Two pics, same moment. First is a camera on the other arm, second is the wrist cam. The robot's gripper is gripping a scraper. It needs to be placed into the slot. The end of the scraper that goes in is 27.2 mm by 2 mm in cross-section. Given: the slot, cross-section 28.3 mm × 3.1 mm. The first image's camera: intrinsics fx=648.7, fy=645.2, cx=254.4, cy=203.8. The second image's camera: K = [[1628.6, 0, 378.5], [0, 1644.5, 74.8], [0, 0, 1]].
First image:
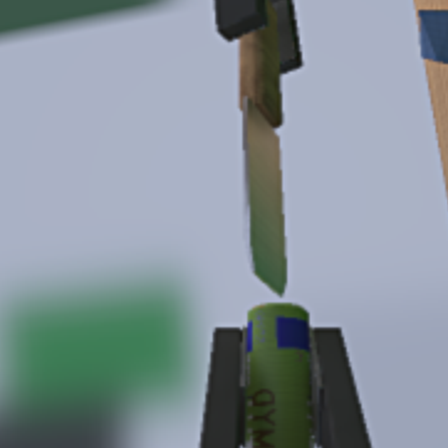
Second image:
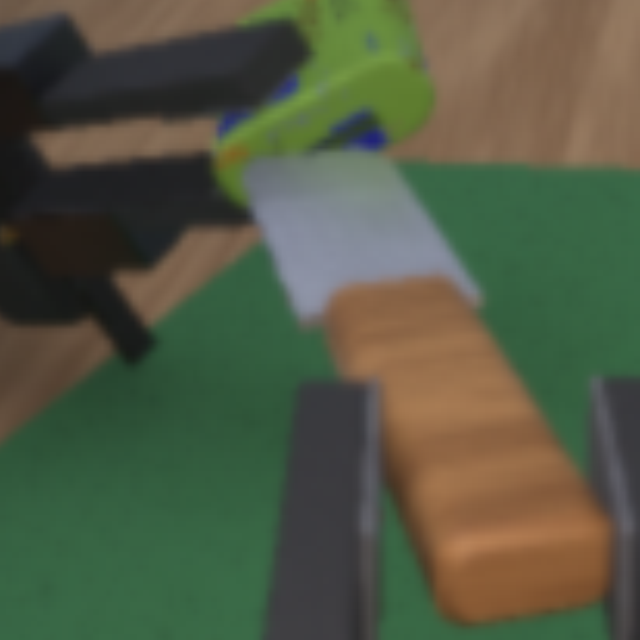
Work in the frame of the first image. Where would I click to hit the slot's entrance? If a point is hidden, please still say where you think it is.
(283, 319)
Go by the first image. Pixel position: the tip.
(267, 285)
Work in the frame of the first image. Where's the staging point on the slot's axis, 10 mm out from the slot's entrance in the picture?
(283, 289)
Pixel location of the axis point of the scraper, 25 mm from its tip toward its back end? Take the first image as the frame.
(265, 220)
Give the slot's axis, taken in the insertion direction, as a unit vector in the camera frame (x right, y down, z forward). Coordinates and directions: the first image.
[0.00, 0.90, -0.43]
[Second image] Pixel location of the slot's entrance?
(316, 152)
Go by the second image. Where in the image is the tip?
(308, 155)
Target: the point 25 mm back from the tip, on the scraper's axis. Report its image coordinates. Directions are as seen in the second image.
(332, 200)
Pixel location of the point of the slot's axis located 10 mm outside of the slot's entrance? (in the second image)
(318, 174)
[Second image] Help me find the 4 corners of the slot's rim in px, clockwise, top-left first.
(249, 180), (375, 111), (382, 124), (257, 192)
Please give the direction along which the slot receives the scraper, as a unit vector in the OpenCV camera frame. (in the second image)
[-0.08, -0.36, 0.93]
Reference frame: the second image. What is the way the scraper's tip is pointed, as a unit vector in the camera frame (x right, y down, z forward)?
[-0.21, -0.27, 0.94]
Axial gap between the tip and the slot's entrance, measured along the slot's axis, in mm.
12 mm
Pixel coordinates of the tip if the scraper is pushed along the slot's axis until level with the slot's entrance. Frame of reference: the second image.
(306, 130)
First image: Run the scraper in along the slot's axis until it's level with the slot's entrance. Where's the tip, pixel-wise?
(268, 320)
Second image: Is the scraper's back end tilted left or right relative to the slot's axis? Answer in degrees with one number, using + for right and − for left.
8
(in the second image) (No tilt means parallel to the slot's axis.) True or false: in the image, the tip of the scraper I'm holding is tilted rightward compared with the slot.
False
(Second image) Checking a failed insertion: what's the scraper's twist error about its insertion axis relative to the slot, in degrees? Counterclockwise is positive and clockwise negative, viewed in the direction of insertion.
-28°
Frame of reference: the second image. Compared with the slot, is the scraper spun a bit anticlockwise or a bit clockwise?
clockwise
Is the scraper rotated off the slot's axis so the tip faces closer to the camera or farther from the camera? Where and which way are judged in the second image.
farther
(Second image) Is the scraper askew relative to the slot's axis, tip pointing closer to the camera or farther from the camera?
farther
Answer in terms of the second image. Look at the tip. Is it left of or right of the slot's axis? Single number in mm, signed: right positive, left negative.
-2
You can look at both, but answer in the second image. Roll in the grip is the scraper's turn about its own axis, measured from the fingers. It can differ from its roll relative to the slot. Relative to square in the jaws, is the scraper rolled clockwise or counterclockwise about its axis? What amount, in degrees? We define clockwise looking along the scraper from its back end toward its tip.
1 deg counterclockwise
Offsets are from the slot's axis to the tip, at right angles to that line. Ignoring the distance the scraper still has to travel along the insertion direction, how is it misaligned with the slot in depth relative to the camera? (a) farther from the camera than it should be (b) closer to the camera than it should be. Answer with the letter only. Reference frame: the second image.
b
